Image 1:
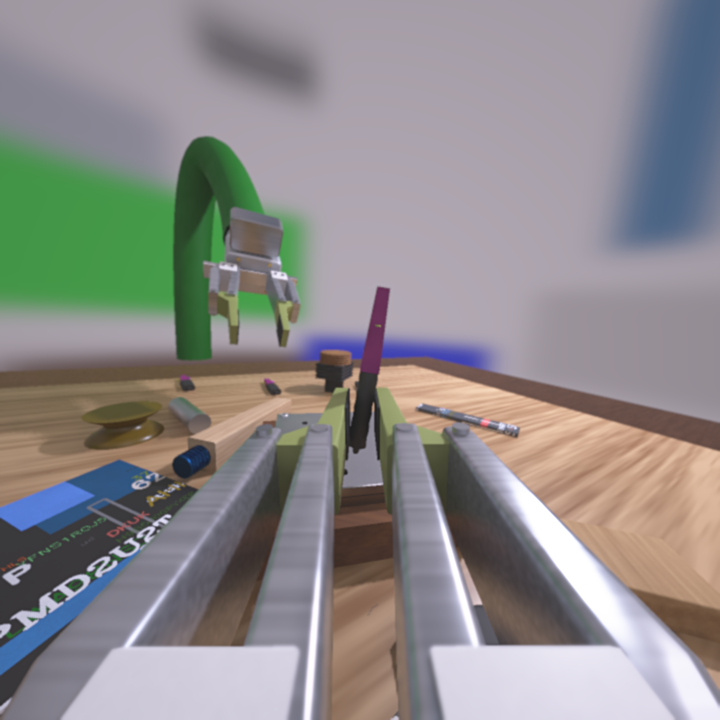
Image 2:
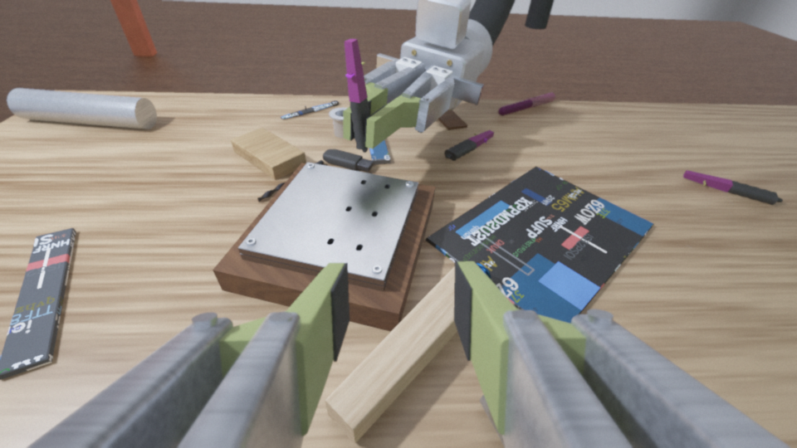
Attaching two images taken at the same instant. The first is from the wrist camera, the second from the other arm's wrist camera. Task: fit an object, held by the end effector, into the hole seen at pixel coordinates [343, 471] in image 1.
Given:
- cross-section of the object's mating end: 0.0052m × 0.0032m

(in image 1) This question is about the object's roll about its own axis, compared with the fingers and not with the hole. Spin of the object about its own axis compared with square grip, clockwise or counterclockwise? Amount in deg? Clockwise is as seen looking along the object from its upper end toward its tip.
Unclear from this view: somewhere between 13 deg clockwise and 27 deg counterclockwise. I'd look again from closer, or from another side.
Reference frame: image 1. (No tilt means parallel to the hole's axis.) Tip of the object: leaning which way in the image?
Left
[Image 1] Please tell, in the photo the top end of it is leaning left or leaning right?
right
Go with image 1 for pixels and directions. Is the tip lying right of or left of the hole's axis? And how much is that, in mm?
right, 5.0 mm
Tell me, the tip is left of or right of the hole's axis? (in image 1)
right
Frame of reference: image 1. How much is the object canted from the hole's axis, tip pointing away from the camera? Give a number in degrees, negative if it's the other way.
-1
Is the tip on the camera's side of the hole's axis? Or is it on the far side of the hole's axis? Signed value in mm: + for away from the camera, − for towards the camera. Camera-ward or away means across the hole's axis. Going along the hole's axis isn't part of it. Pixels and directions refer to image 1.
-11.9
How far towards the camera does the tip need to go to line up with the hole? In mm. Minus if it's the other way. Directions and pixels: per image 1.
-11.9
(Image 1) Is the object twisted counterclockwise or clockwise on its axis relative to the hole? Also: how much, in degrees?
Can't tell exactly from this view: probably between 38 deg clockwise and 2 deg counterclockwise. A closer look or another angle would help.
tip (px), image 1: (355, 452)
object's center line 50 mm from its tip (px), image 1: (373, 344)
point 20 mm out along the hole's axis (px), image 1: (345, 435)
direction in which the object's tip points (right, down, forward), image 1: [-0.16, 0.98, 0.15]
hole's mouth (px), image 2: (363, 182)
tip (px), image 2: (365, 151)
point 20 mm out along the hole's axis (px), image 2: (362, 158)
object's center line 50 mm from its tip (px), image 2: (356, 81)
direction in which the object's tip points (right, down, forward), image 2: [0.06, 0.76, 0.65]
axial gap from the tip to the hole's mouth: 17.8 mm
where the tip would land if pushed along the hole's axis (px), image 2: (365, 172)
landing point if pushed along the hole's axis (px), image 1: (353, 487)
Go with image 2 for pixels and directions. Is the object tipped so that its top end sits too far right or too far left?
left
